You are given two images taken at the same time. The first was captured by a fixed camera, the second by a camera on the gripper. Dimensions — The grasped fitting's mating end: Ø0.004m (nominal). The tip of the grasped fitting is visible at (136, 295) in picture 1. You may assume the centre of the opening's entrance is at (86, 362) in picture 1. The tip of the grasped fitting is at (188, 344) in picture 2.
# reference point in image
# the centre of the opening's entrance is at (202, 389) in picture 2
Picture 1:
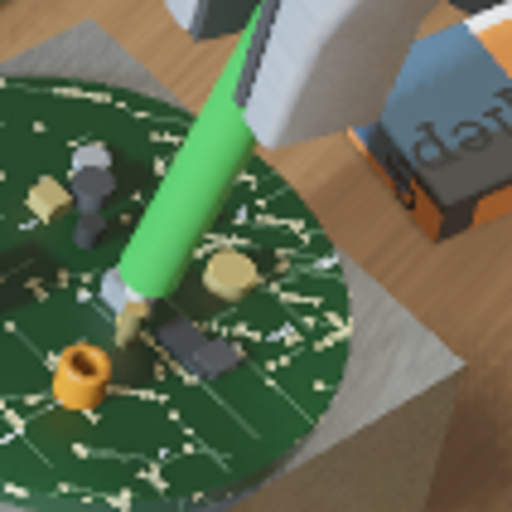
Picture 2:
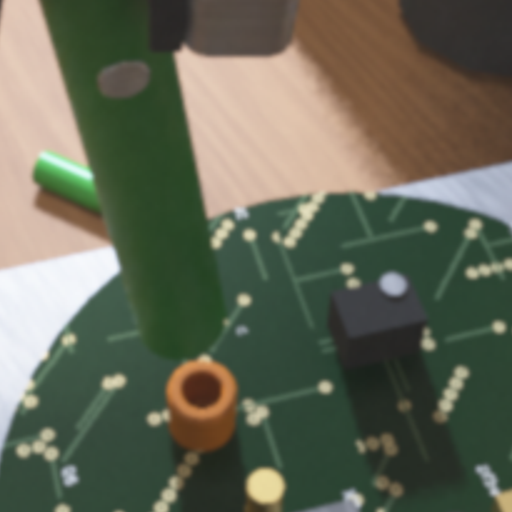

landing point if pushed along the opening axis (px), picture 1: (115, 363)
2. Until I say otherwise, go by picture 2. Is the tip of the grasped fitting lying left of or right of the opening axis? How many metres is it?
left, 0.0016 m
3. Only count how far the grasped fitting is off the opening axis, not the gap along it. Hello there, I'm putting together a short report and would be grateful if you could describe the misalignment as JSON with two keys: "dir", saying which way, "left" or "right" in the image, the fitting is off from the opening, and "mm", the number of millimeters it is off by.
{"dir": "left", "mm": 1.6}
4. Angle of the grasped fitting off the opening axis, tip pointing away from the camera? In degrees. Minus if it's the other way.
4.8
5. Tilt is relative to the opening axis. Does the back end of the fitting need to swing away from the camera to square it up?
Yes
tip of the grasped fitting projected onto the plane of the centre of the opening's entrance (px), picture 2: (187, 423)
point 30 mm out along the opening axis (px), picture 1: (126, 225)
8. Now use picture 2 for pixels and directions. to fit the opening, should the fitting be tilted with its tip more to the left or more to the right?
left
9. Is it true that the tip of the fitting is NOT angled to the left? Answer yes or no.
yes
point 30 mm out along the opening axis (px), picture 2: (205, 222)
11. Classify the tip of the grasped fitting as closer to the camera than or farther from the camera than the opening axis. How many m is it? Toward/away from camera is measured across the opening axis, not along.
closer, 0.0041 m
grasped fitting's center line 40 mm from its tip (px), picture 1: (231, 124)
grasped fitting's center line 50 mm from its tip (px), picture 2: (108, 23)
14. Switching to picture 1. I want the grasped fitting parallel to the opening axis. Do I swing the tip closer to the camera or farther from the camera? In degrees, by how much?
closer, 2.4°
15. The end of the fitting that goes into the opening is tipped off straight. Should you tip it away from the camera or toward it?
toward
